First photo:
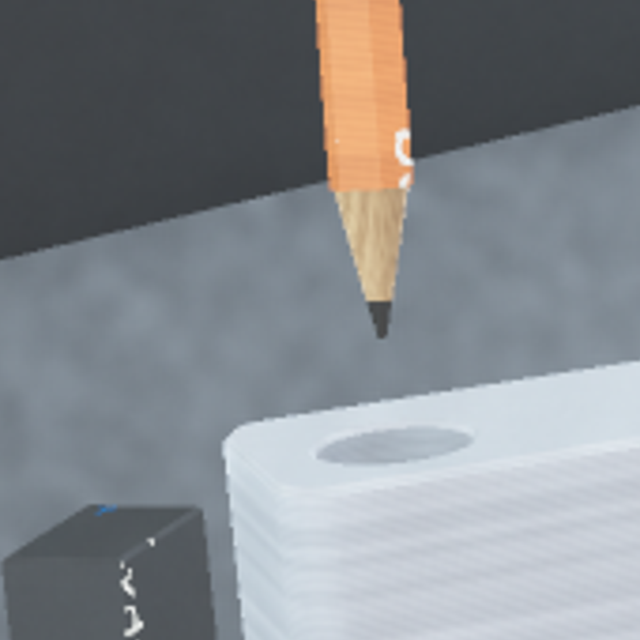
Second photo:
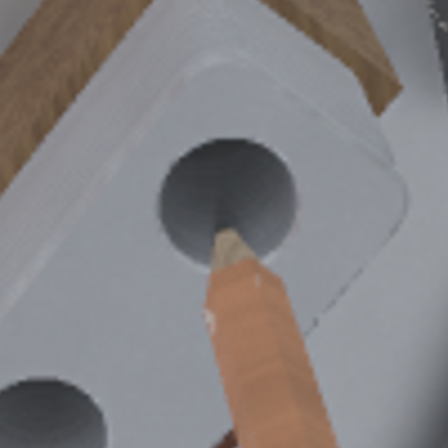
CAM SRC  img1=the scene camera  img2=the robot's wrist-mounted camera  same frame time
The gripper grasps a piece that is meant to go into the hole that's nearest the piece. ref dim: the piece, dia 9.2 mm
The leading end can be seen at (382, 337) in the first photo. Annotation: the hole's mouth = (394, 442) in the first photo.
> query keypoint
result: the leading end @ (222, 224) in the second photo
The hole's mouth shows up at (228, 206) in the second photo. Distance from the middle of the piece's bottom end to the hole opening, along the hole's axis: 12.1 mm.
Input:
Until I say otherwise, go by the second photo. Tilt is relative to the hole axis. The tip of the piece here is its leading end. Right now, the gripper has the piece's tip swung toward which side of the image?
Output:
Left

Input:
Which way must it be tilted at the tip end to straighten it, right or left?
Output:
right

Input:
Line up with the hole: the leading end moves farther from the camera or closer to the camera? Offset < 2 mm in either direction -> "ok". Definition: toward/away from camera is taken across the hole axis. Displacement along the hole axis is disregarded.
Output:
farther

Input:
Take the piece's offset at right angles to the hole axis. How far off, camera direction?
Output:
2.8 mm too close to the camera.

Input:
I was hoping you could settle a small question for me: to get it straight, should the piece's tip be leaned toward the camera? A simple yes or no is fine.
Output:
No

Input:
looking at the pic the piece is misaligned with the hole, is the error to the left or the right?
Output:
to the left

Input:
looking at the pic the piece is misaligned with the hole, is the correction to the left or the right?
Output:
to the right
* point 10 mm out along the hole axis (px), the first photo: (385, 350)
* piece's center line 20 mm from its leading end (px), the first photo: (368, 147)
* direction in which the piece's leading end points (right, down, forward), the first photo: [0.07, 1.00, 0.00]
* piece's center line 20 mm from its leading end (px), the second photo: (248, 314)
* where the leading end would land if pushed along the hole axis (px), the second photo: (214, 186)
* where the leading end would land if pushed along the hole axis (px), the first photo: (393, 449)
